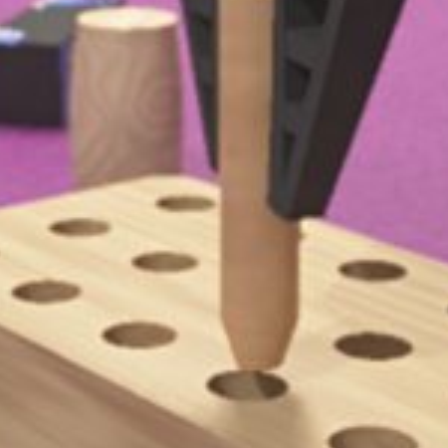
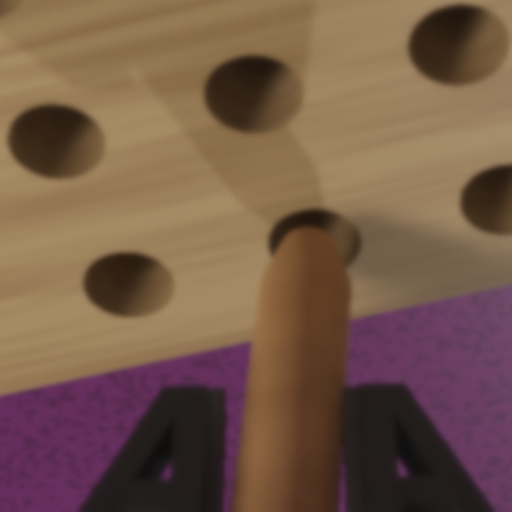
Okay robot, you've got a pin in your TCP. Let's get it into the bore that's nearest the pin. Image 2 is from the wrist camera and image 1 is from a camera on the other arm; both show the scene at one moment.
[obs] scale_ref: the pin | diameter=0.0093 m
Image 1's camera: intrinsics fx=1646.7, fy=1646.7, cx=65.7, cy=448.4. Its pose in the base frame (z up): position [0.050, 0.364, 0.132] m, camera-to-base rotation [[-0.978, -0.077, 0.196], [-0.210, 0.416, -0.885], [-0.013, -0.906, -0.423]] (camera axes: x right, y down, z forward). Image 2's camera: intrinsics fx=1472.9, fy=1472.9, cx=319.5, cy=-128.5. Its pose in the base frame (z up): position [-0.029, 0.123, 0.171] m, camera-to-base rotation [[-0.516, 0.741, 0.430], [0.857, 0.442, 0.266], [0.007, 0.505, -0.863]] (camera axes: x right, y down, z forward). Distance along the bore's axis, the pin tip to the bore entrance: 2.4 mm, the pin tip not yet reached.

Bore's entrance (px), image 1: (247, 385)
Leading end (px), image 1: (259, 363)
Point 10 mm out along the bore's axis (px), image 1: (249, 306)
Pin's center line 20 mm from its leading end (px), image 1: (260, 198)
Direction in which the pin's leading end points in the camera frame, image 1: [0.04, 0.93, 0.36]
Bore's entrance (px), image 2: (314, 243)
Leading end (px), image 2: (309, 247)
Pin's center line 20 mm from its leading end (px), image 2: (294, 404)
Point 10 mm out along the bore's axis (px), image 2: (314, 315)
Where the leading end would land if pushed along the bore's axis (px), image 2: (309, 231)
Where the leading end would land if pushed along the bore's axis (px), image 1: (258, 381)
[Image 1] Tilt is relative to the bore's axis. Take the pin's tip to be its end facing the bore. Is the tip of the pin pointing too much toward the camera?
Yes
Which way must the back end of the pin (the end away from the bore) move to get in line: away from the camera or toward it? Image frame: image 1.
Toward it
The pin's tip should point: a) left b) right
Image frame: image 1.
a
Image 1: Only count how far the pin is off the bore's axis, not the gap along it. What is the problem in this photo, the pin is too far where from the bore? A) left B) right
B
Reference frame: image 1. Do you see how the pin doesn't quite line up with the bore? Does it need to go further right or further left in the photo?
It needs to go further left.
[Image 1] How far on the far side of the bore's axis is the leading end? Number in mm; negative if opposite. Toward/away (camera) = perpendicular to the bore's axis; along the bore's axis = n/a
1
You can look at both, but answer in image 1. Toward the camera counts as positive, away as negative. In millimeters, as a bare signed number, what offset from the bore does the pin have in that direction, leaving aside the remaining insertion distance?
-1
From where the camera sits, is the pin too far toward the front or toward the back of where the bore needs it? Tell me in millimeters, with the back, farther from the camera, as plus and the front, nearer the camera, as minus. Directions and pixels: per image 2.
-2 mm
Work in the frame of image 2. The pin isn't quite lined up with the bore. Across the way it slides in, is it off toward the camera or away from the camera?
toward
